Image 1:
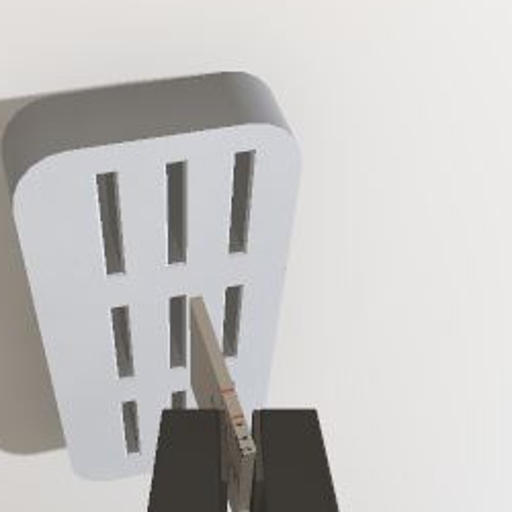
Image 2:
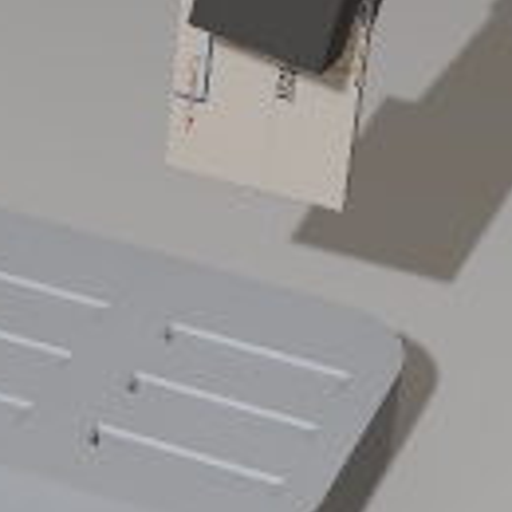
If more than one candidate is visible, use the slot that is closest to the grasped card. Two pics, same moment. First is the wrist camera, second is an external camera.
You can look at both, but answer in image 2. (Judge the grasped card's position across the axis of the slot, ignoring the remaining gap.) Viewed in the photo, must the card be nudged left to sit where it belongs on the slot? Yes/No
Yes
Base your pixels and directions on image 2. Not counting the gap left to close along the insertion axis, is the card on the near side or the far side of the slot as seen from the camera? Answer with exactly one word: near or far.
far
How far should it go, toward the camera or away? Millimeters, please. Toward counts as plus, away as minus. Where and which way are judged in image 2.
+4 mm
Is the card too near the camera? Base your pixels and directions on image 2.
No
